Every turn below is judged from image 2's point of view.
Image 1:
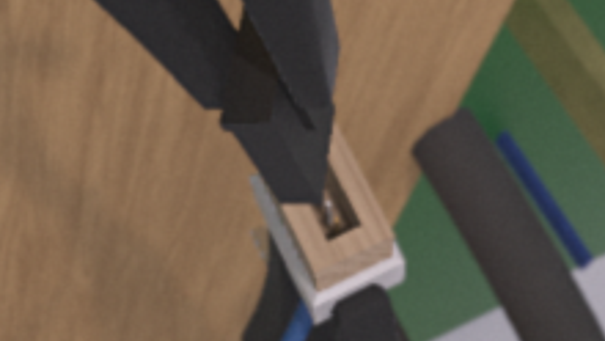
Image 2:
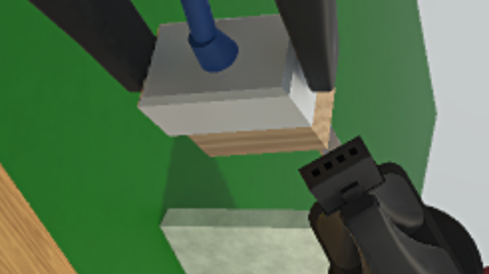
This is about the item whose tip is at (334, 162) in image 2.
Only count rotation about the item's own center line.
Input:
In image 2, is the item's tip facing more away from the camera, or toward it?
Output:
toward
